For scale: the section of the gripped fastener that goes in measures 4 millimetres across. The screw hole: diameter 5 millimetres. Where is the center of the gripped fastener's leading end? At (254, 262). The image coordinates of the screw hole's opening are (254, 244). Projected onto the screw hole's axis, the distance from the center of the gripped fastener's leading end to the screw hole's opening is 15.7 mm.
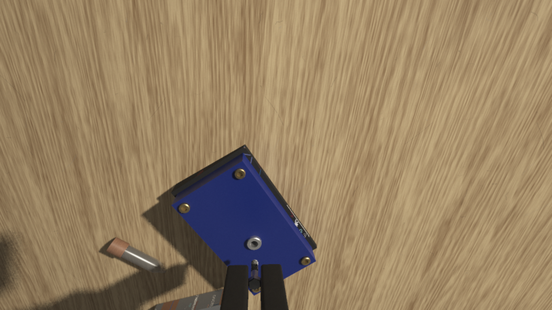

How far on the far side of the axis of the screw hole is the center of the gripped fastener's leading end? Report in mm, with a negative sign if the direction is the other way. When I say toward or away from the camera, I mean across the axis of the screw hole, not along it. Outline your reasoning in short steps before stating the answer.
Tip at (254, 262), screw hole at (254, 244)
Gap along the axis ≈ 15.7 mm
Pushed straight in, it lands at (254, 245)
Its miss has a component of 0.8 px to the far side
Scale that way ≈ 1.29 px/mm
Offset = 0.8 / 1.29 = 0.6 mm
So: 0.6

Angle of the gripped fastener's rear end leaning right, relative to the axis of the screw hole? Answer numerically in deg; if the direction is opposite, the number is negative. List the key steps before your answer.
Tip at (254, 262)
20 mm back along its center line: (254, 284)
If it were straight, that would be at (255, 290)
The difference has a component of 0.6 px left
At about 1.96 px/mm, that's 0.6 / 1.96 = 0.3 mm
Its rear end leans asin(0.3 / 20) = 1° that way, so its tip points right
So: -1

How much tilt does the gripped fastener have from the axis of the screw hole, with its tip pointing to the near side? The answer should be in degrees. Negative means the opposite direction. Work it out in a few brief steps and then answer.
If it were straight, the gripped fastener would be seen about 42° from end-on
It's seen about 31° from end-on
Its rear end leans 42 - 31 = 11° to the near side, so its tip points to the far side
So: -11
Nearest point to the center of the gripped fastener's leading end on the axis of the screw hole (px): (254, 261)
